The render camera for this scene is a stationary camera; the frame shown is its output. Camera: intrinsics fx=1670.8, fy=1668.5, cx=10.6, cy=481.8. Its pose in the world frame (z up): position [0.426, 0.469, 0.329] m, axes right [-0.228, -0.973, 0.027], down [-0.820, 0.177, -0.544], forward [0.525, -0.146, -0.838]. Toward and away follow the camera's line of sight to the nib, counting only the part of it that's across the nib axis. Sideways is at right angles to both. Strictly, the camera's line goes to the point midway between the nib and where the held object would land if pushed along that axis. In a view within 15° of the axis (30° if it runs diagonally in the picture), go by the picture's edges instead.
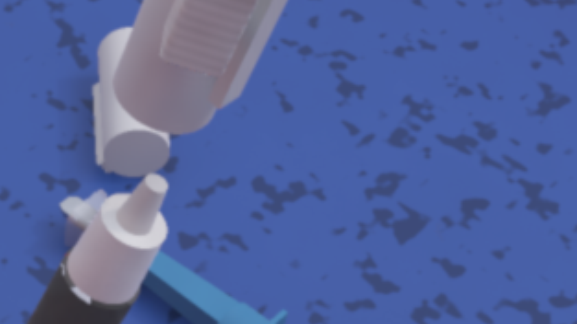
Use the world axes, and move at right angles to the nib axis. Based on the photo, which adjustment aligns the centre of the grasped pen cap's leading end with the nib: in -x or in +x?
-x
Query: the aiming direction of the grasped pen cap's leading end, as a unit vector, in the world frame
[0.08, 0.19, -0.98]
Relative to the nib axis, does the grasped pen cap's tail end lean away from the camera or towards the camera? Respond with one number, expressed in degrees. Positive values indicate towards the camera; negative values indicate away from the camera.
6
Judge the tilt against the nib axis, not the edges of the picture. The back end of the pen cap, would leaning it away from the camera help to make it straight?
Yes
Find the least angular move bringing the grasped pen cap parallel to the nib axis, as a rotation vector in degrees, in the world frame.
[7, 2, 1]
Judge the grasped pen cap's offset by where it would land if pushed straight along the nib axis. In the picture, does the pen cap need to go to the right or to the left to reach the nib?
It needs to go to the right.
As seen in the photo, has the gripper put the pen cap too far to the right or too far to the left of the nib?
It has put it too far to the left.
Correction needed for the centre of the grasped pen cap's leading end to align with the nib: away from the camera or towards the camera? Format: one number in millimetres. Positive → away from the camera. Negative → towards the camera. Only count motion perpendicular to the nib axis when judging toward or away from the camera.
-7.1
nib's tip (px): [156, 183]
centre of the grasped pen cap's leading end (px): [163, 94]
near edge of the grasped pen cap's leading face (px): [144, 127]
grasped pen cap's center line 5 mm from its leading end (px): [173, 72]
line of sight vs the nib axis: 50 deg
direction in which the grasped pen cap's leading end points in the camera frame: [-0.23, 0.50, 0.84]
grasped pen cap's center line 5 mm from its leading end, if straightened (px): [176, 72]
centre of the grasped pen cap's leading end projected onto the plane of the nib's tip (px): [137, 140]
